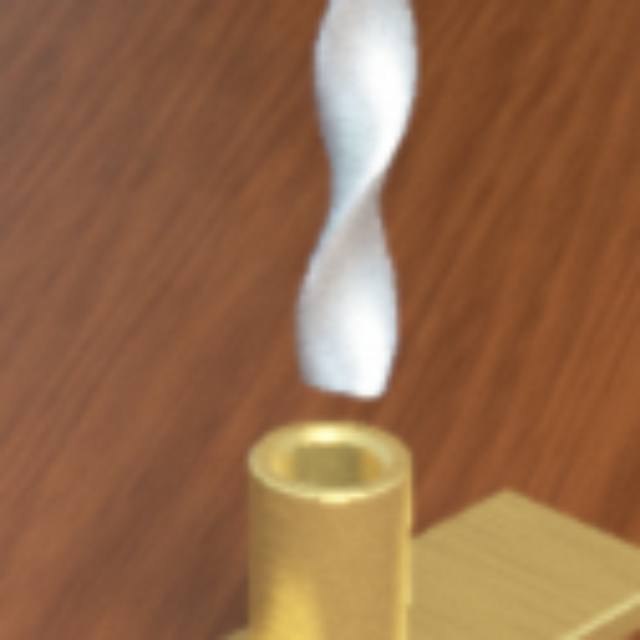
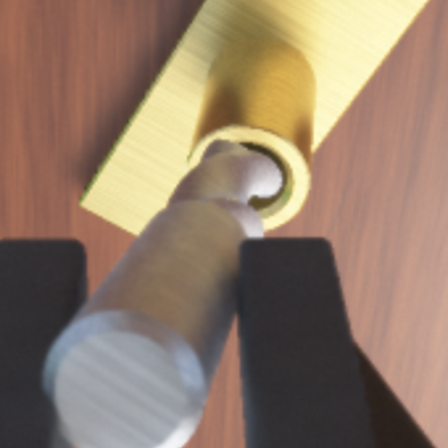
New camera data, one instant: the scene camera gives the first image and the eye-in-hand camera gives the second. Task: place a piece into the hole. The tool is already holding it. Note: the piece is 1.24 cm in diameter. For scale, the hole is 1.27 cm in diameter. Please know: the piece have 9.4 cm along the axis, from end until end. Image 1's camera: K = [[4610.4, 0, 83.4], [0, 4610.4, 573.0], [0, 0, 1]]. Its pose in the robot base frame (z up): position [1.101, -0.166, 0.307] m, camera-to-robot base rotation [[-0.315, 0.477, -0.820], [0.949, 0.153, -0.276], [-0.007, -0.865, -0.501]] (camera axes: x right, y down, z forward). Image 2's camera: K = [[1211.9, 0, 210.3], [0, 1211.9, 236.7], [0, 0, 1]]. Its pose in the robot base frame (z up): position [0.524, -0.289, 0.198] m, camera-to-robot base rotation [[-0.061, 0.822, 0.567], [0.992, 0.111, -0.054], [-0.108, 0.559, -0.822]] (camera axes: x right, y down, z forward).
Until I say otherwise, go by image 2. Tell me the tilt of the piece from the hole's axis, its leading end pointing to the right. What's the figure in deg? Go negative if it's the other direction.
4
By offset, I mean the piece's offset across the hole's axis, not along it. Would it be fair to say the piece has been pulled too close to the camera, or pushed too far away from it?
pulled
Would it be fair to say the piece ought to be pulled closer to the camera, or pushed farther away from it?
pushed
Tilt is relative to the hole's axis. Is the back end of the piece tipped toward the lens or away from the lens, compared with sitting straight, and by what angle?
Toward the lens, 20°
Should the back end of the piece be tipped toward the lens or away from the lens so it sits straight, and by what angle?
Away from the lens, 20°
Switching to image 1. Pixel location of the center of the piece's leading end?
(341, 387)
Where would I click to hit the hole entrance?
(331, 457)
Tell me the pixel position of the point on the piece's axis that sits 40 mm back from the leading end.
(365, 60)
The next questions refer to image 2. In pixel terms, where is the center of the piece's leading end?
(242, 167)
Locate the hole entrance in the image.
(246, 181)
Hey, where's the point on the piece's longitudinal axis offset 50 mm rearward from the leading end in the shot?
(198, 250)
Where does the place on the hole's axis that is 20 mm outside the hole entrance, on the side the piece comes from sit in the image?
(234, 254)
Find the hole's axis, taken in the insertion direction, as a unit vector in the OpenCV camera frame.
[0.11, -0.56, 0.82]
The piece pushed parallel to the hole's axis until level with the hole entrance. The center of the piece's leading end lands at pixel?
(246, 146)
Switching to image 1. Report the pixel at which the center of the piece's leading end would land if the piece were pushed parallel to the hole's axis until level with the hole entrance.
(340, 433)
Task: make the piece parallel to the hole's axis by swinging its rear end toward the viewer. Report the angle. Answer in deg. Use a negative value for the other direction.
20
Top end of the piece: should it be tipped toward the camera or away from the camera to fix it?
toward
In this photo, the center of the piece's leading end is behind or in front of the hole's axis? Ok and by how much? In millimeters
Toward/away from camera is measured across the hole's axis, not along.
behind, 6.2 mm
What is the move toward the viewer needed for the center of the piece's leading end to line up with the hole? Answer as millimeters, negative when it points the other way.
6.2
